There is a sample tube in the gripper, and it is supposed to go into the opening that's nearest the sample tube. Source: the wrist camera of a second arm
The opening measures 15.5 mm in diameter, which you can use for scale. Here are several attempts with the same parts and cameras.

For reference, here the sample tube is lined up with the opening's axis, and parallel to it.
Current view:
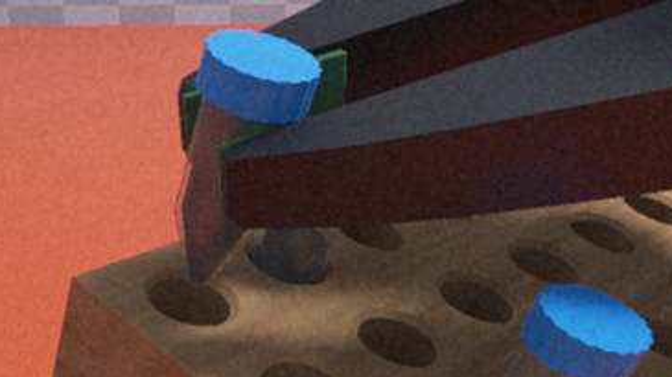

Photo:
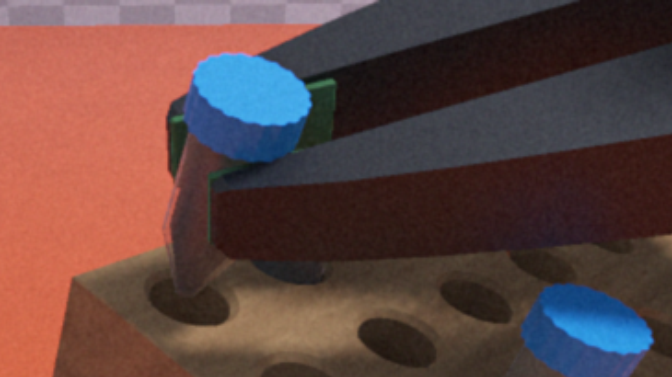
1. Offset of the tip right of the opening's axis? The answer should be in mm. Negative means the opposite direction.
-1.4
